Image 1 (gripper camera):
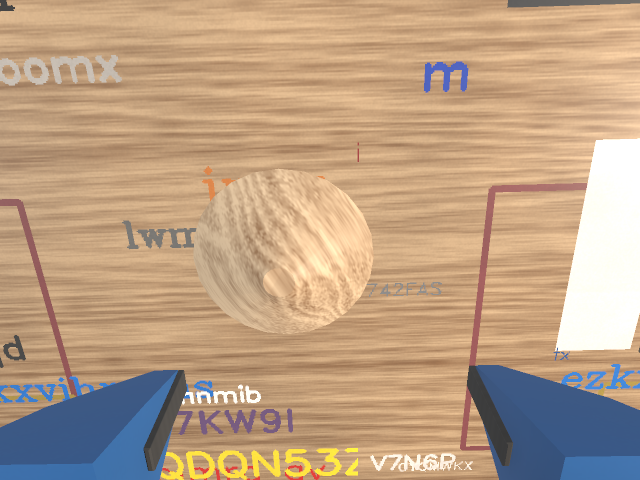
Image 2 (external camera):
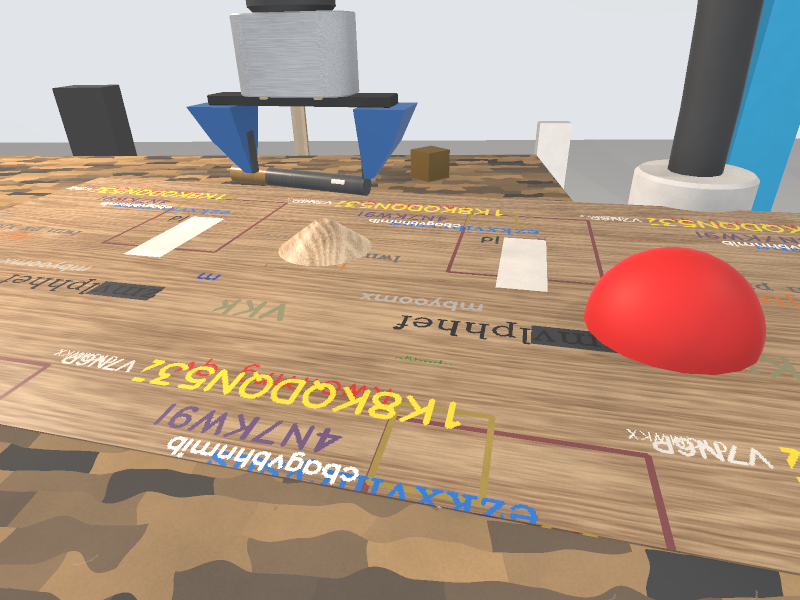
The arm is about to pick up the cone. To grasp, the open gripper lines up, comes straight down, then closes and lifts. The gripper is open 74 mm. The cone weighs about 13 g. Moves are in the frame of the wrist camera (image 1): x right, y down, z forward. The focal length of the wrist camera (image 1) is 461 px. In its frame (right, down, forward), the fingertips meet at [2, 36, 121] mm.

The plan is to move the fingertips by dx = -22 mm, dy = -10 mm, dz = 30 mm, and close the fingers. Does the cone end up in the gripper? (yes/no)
no
